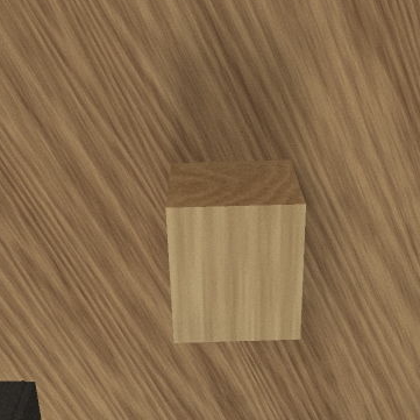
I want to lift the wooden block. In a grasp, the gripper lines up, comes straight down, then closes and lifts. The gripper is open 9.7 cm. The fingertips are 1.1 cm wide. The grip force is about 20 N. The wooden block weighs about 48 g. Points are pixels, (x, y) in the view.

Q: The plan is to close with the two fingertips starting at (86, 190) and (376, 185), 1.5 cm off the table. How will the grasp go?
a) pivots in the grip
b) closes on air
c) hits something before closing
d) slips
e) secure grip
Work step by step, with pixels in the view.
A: Way in: clear.
The fingers overlap it by 2.3 cm from their tips.
Width at the pads: 4.1 cm
Once gripped, the pads press on it head-on.
Weight: about 48 g
Center of mass: (234, 248), 2.3 cm horizontally from the middle of where it's gripped
The pads can hold that.
Answer: e
